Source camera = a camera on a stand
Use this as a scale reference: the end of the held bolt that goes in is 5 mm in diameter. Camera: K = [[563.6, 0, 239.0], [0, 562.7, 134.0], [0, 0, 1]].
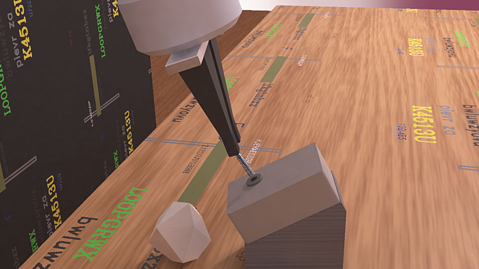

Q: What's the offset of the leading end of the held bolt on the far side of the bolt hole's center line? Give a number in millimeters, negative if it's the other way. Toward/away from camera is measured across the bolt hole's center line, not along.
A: -1.2
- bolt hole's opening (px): [253, 178]
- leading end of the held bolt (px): [252, 174]
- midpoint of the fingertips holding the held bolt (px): [235, 146]
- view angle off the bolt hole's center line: 65 deg
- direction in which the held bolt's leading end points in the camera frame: [0.52, 0.77, 0.38]
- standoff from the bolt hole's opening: 4.0 mm
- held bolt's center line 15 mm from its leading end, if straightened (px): [242, 158]
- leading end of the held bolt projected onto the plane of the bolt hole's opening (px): [254, 179]
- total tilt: 4 deg
